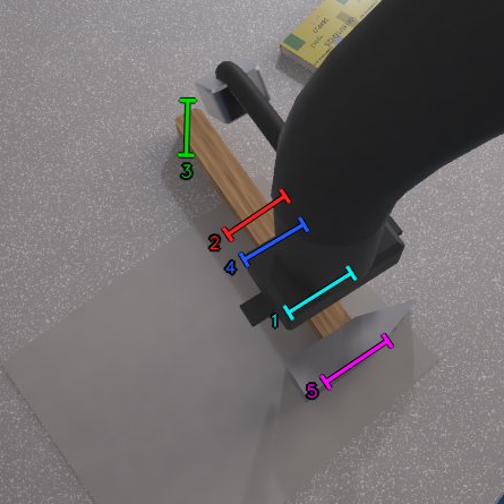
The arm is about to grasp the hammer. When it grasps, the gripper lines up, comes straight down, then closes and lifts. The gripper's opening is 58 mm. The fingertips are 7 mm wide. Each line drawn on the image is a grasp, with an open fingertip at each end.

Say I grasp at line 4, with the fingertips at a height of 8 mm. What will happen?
It swings in the fingers, since they grip too far from its center of mass.
